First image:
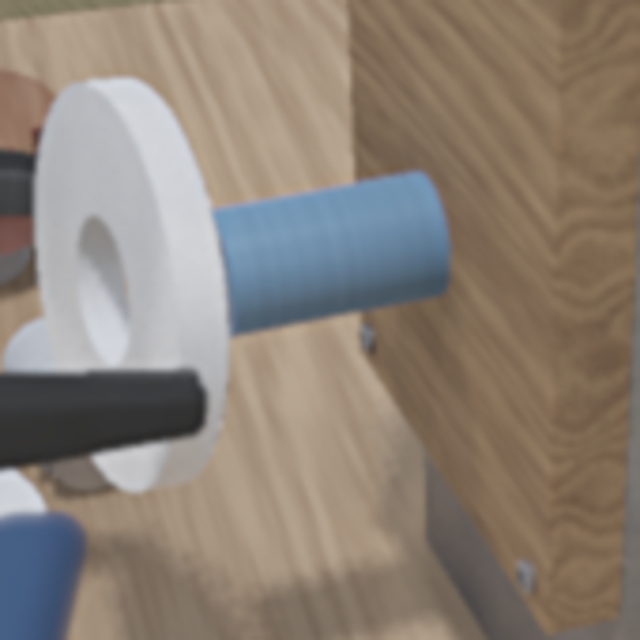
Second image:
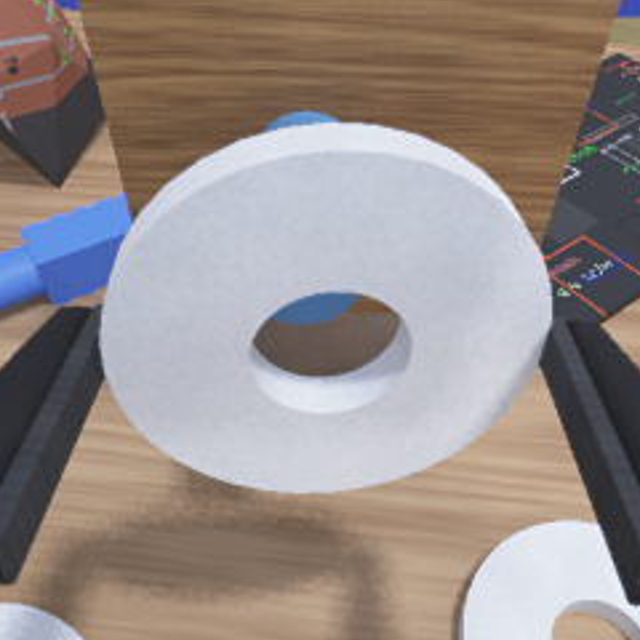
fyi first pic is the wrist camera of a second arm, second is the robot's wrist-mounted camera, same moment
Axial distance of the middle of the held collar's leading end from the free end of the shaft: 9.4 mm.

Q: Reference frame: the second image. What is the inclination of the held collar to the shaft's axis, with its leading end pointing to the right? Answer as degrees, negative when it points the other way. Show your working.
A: Leading end at (325, 322)
10 mm back along its center line: (334, 381)
If it were straight, that would be at (323, 389)
The difference has a component of 10.8 px to the right
At about 9.19 px/mm, that's 10.8 / 9.19 = 1.2 mm
Its back end leans asin(1.2 / 10) = 7° that way, so its leading end points to the left
Answer: -7
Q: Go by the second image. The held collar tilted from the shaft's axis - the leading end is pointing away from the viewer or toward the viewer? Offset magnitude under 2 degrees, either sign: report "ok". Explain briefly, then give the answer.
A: If it were straight, the held collar would be seen about 48° from end-on
It's seen about 40° from end-on
Its back end leans 48 - 40 = 8° toward the viewer, so its leading end points away from the viewer
Answer: away
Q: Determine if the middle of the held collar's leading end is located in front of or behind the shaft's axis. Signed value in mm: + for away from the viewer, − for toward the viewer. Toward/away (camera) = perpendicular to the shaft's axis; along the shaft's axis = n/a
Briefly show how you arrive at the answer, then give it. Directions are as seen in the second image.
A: The second image: leading end at (325, 322), shaft at (298, 282)
The first image: leading end at (149, 283), shaft at (216, 274)
Let g be the gap along the axis, d the offset away from the second image's camera, and s the offset to the right in the second image
s ≈ 3.6 mm
In the second image it looks 4.5 mm out along the axis: 0.7 g + 0.71 d - 0.02 s = 4.5
In the first image it looks 8.3 mm out along the axis: 0.98 g + 0.11 d - 0.17 s = 8.3
Solving: g = 9.4 mm, d = -2.8 mm
Answer: -2.8
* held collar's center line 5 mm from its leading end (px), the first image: (111, 288)
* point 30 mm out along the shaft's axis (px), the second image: (284, 487)
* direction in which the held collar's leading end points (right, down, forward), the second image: [-0.09, -0.64, 0.77]
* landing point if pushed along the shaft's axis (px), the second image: (327, 267)
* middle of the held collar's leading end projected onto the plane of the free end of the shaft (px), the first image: (223, 269)
